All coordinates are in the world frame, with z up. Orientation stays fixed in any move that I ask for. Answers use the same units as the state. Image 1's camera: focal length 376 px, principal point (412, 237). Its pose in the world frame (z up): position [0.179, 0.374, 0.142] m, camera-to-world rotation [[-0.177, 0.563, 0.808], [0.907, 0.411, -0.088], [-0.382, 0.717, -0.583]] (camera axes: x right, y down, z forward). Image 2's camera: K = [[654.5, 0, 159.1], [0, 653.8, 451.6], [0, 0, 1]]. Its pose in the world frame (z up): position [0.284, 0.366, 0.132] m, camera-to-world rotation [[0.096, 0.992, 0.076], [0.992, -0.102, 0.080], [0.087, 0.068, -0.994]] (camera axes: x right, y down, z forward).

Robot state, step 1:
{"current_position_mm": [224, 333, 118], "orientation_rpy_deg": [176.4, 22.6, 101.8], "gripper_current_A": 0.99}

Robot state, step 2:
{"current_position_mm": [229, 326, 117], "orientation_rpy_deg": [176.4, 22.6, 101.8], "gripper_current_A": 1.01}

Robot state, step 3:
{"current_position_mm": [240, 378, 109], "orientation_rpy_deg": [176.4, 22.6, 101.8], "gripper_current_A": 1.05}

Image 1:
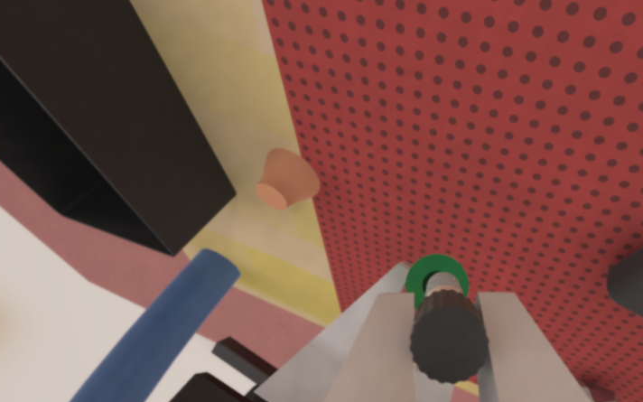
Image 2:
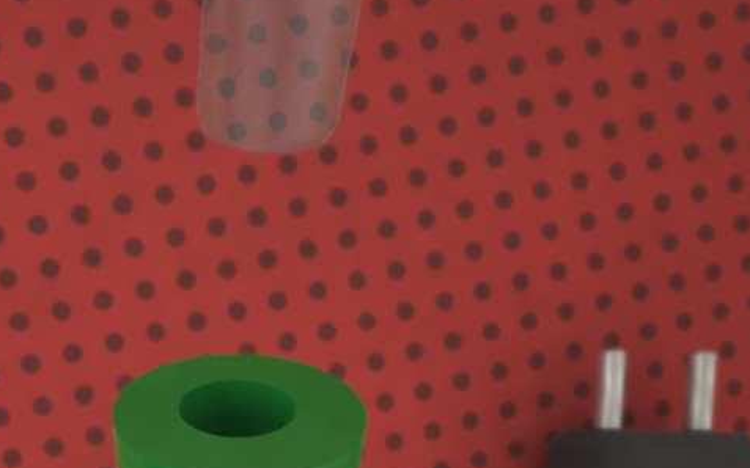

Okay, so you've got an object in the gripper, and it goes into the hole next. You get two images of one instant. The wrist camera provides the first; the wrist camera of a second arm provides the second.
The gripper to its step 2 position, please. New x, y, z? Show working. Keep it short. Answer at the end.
Now at [240, 378, 109]
Move by [-11, -52, 8]
x: 240 - 11 = 229
y: 378 - 52 = 326
z: 109 + 8 = 117
Answer: [229, 326, 117]

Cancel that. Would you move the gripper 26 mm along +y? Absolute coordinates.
[240, 404, 109]

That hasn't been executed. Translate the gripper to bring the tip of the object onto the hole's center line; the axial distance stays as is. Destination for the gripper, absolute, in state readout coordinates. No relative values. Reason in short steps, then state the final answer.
Now at [240, 378, 109]
Move by [0, -1, -1]
x: 240 + 0 = 240
y: 378 - 1 = 377
z: 109 - 1 = 108
Answer: [240, 377, 108]
